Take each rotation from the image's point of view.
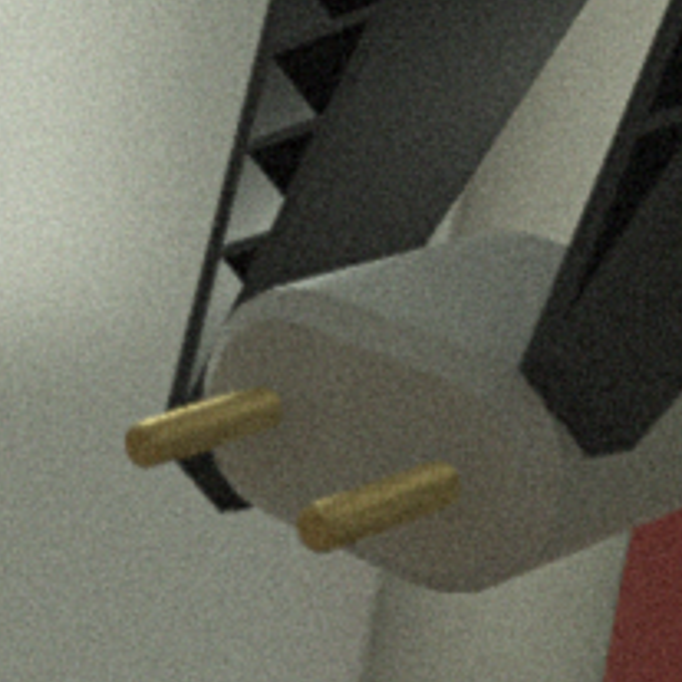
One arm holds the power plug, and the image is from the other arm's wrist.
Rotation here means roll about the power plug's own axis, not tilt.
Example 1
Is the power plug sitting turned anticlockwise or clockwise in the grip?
Clockwise
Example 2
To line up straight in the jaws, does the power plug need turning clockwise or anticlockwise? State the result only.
Anticlockwise
